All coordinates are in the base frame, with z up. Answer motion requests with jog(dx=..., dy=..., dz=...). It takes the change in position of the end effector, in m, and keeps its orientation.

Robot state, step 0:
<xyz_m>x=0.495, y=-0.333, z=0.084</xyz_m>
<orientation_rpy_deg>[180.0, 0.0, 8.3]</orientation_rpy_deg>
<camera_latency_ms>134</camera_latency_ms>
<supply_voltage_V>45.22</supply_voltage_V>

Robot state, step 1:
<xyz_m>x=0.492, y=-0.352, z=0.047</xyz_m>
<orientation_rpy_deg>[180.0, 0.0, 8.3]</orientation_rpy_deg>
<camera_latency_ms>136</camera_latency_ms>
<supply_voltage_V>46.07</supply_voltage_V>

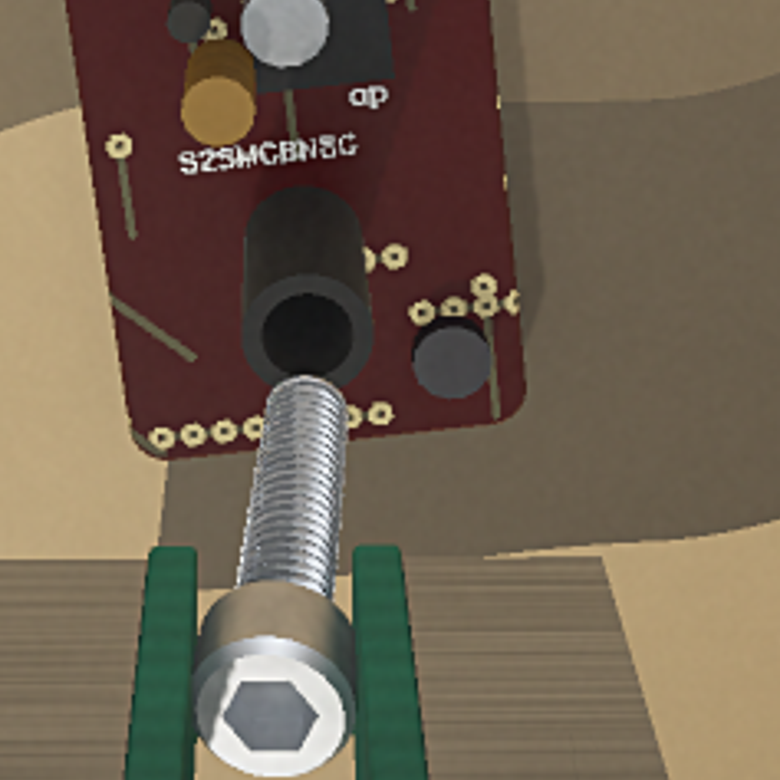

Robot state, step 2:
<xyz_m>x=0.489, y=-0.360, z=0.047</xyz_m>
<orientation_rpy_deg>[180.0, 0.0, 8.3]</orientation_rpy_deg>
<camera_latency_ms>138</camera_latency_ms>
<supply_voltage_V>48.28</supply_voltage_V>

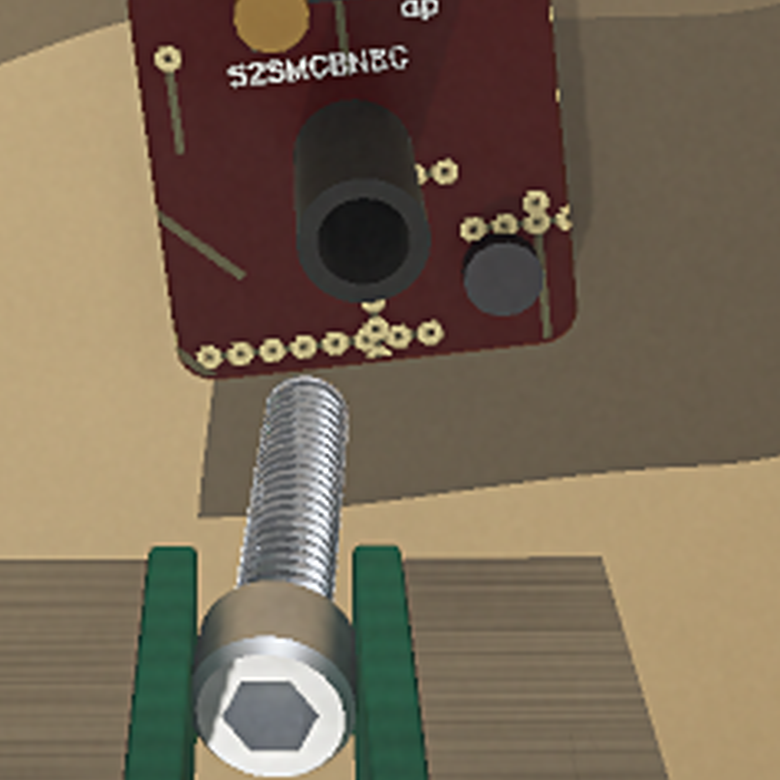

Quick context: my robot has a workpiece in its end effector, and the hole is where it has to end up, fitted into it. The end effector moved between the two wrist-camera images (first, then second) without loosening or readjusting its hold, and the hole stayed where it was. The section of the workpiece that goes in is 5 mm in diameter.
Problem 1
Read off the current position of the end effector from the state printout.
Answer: x=0.489, y=-0.360, z=0.047
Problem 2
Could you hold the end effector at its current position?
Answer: jog(dx=0.000, dy=0.000, dz=0.000)
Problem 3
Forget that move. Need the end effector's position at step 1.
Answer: x=0.492, y=-0.352, z=0.047
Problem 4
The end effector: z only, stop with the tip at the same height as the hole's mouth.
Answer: jog(dx=0.000, dy=0.000, dz=-0.016)
